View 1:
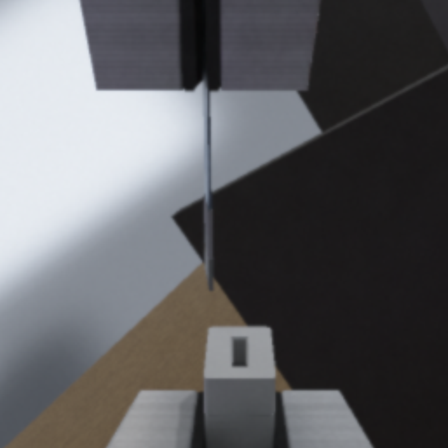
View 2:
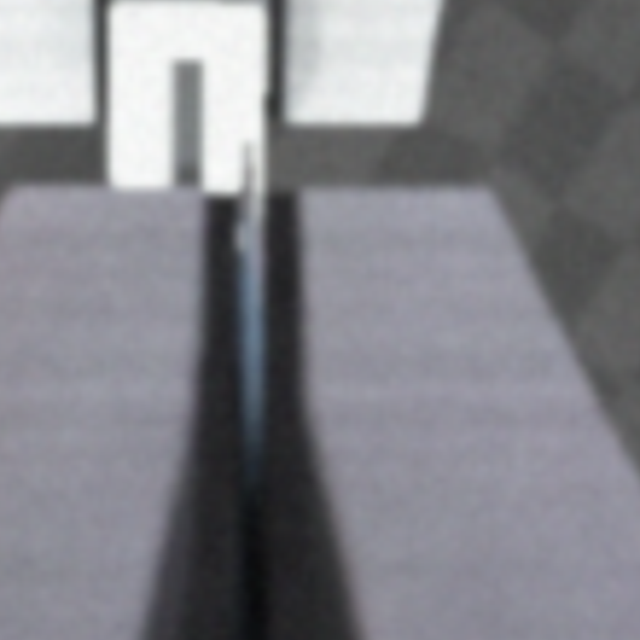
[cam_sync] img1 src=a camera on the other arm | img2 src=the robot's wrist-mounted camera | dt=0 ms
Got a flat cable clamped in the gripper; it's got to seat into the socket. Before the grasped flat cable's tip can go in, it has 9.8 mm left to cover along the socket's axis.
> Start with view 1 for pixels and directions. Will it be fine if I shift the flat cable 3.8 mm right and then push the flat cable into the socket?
No. Tilt the flat cable's tail end 3° to the far side, pivoting on its tip. Twist it 6° clockwise, as seen from its tail end. Then make that move, and push it straight in.
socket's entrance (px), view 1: x=239, y=350
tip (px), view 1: x=209, y=279
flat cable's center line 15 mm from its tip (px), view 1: x=207, y=159
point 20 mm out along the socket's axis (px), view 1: x=239, y=198
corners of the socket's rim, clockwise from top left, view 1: x=232, y=337, x=246, y=337, x=247, y=365, x=232, y=365
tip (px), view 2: x=253, y=201
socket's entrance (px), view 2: x=187, y=128
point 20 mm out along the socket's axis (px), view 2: x=175, y=299
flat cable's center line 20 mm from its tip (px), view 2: x=251, y=381
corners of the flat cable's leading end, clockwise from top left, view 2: x=241, y=139, x=251, y=138, x=265, y=262, x=255, y=263
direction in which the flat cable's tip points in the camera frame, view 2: [-0.01, -0.26, 0.97]
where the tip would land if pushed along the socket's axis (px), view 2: x=253, y=125
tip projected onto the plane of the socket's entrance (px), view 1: x=210, y=351

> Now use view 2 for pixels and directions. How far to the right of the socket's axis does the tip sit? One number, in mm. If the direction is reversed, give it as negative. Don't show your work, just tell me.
+3.8

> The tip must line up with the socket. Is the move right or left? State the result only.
left
